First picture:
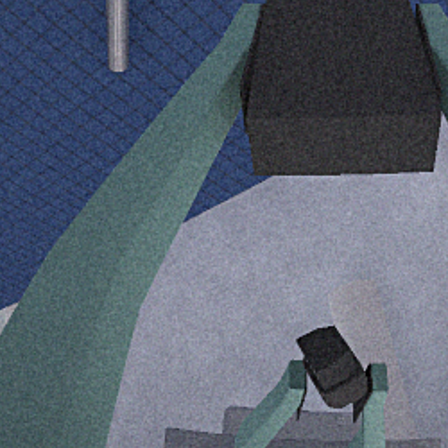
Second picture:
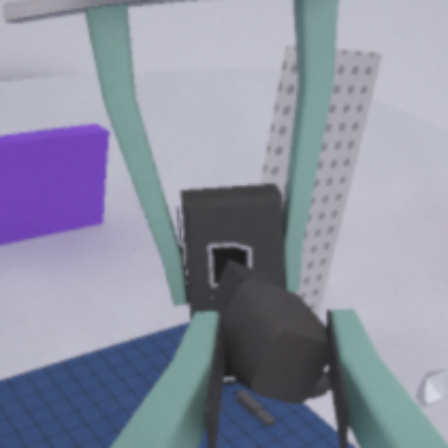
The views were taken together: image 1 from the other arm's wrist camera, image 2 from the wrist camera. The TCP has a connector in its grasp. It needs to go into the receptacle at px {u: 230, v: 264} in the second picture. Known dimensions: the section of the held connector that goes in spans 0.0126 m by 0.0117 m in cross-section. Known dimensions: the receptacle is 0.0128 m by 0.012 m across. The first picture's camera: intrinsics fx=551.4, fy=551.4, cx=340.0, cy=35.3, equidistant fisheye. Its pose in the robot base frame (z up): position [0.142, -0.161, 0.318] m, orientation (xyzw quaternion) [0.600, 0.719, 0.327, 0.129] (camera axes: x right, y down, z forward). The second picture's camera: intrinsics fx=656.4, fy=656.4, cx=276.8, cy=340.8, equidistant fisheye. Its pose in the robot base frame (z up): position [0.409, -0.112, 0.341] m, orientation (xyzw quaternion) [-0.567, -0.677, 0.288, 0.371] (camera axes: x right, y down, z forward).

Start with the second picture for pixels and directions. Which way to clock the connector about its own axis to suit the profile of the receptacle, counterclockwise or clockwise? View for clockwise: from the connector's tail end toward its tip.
Counterclockwise
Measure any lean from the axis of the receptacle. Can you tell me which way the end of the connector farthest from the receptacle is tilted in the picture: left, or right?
Right
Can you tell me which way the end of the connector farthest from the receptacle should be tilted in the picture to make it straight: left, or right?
Left
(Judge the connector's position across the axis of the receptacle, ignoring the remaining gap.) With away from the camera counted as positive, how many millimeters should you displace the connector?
20.9 mm
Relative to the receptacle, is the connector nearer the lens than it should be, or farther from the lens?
Nearer
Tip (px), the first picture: (323, 346)
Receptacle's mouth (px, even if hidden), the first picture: (332, 107)
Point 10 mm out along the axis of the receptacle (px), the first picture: (332, 142)
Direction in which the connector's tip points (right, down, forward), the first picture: [-0.16, -0.84, -0.53]
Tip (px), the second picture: (240, 293)
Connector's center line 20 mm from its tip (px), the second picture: (268, 334)
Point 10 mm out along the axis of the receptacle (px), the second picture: (233, 276)
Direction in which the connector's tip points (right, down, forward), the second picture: [-0.31, -0.45, 0.84]
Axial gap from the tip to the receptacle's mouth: 69.4 mm
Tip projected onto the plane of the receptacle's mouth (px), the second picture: (216, 204)
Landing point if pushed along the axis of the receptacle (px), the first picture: (315, 178)
